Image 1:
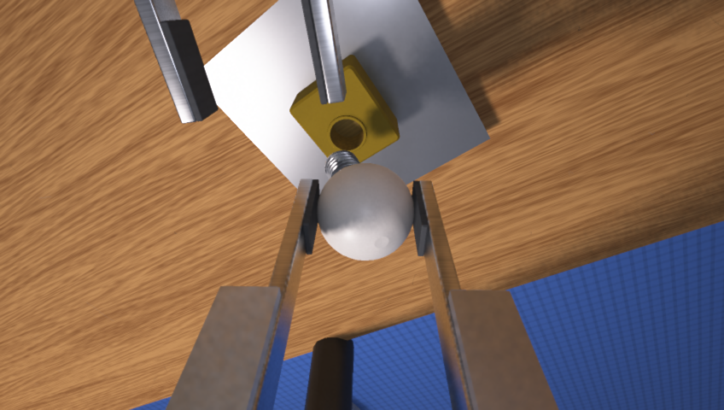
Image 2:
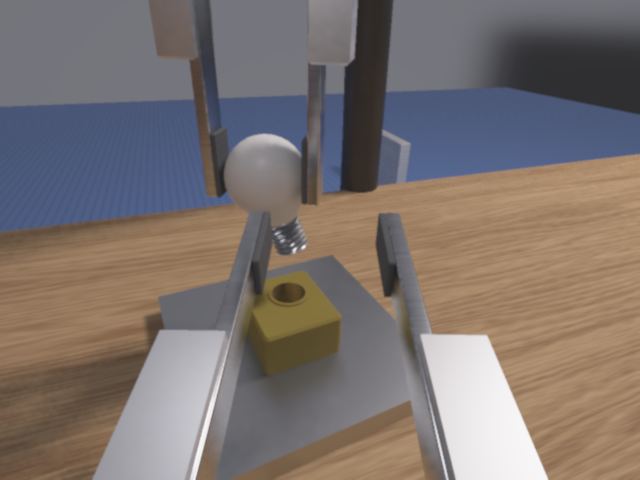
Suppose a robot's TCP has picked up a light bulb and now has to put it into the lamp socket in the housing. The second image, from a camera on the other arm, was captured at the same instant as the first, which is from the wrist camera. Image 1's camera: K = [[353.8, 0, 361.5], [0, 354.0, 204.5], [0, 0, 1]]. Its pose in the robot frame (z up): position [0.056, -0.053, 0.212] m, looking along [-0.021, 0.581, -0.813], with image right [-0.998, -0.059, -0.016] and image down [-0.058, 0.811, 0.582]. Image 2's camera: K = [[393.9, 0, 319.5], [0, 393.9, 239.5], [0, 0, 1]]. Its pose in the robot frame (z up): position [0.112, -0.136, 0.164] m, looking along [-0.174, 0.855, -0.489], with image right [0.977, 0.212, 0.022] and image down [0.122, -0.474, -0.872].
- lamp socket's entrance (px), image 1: [346, 135]
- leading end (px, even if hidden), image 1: [341, 164]
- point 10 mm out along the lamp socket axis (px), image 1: [345, 143]
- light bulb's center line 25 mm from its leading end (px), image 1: [355, 192]
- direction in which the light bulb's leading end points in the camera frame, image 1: [-0.29, -0.56, 0.77]
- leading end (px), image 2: [292, 248]
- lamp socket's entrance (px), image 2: [288, 292]
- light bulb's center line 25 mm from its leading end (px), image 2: [276, 203]
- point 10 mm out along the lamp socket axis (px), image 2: [288, 276]
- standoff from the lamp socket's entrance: 25.3 mm
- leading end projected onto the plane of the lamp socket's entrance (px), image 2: [293, 288]
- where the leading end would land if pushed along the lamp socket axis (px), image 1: [344, 141]
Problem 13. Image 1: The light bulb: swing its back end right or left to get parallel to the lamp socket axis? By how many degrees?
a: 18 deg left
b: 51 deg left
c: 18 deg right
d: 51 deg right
a
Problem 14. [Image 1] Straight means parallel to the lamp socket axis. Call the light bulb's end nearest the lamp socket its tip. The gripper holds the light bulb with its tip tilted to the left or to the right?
The tip is tilted to the left.
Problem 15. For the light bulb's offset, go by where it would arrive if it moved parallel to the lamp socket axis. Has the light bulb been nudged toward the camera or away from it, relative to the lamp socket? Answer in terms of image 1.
Away from it
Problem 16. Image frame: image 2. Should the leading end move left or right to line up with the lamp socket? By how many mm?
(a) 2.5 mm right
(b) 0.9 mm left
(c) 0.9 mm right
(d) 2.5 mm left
d
